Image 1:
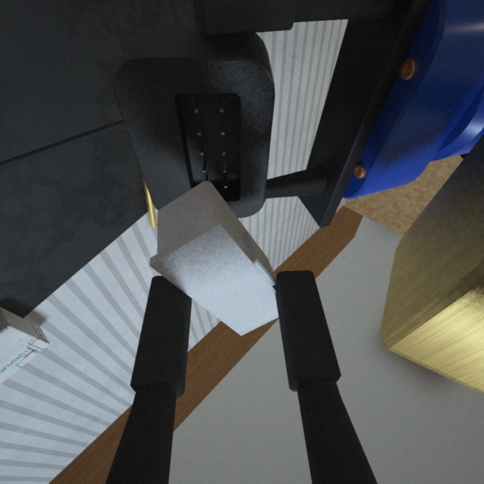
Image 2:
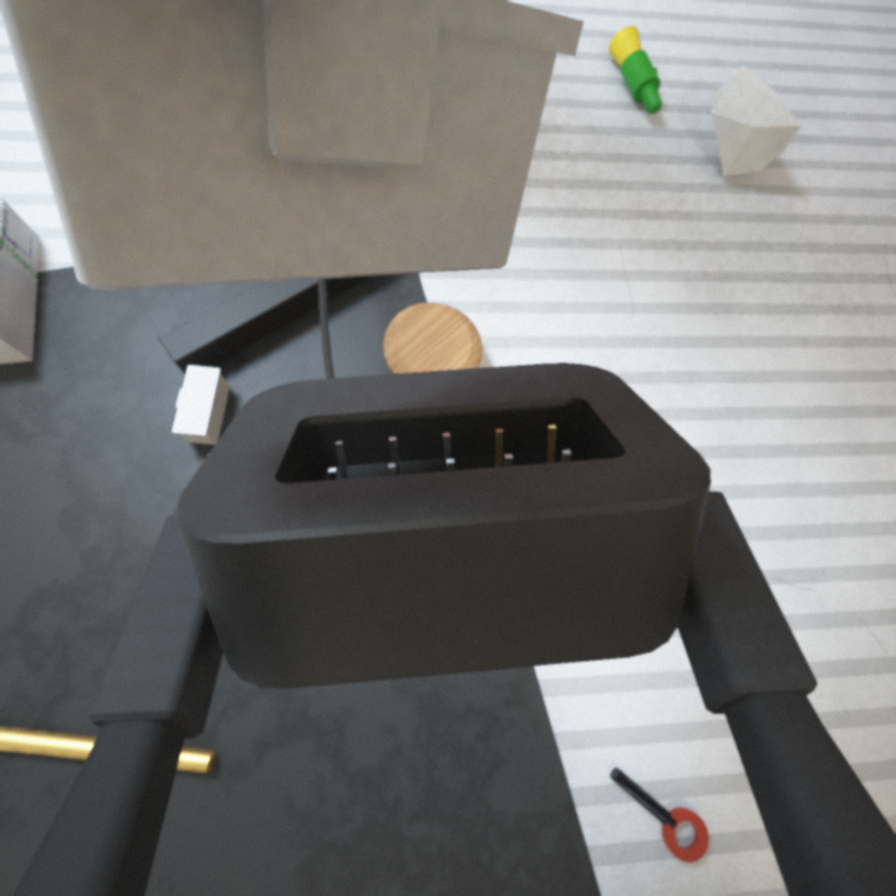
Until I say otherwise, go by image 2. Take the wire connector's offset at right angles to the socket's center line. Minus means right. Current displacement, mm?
11 mm
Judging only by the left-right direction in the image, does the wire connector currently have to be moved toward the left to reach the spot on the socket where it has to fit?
No
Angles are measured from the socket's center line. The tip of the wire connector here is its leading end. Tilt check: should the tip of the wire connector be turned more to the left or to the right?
right
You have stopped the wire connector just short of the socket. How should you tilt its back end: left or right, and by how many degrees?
Left, 11°
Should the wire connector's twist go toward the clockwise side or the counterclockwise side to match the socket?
clockwise
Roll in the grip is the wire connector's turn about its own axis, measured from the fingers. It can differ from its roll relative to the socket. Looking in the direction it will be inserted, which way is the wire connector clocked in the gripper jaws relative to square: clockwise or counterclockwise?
Counterclockwise
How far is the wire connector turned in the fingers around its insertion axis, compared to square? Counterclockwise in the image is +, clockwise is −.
29°
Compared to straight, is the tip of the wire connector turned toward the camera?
No
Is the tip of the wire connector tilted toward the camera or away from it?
away
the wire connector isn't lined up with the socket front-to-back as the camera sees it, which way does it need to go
back, away from the camera
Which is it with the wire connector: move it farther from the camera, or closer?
Move it farther from the camera, 1 mm.
